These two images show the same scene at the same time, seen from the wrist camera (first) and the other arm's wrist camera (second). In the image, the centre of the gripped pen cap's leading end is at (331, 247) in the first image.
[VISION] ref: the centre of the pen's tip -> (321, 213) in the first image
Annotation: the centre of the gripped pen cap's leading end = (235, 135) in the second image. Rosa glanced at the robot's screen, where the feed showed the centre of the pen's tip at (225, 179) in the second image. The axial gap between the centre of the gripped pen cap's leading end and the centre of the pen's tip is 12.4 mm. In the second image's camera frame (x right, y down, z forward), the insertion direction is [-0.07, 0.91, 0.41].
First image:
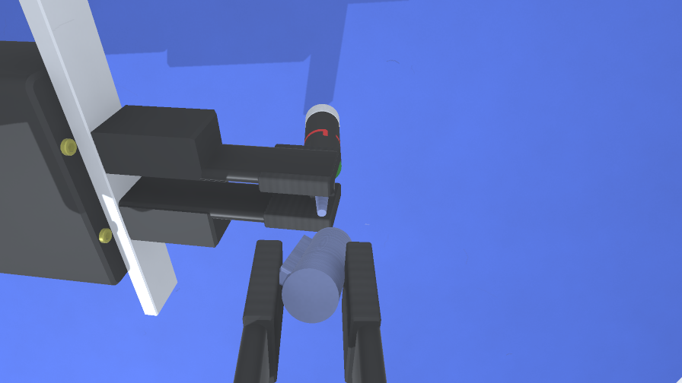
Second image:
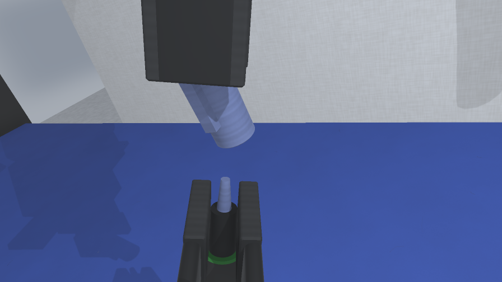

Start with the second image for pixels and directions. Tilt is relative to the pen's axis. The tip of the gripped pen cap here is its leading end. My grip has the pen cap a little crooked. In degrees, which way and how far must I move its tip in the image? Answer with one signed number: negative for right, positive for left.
25°
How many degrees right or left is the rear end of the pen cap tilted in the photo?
25° left.
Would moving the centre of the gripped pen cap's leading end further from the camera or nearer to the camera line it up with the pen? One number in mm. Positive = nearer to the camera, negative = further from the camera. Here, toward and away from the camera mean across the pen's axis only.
3
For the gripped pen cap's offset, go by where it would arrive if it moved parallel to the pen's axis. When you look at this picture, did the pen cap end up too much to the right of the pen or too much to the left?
right
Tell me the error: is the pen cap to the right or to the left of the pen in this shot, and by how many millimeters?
To the right, 2 millimeters
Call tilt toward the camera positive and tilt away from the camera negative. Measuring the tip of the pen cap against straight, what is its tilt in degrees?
-9°
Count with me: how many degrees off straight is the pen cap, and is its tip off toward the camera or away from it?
9 degrees, away from the camera.
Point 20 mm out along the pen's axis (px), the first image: (321, 261)
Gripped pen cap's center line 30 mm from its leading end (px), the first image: (313, 288)
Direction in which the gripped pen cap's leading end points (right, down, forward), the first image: [0.11, -0.17, 0.98]
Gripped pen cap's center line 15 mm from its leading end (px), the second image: (213, 89)
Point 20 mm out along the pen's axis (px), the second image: (228, 112)
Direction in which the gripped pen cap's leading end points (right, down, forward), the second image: [0.36, 0.78, 0.51]
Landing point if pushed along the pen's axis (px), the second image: (233, 174)
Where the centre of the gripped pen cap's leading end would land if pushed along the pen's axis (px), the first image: (331, 219)
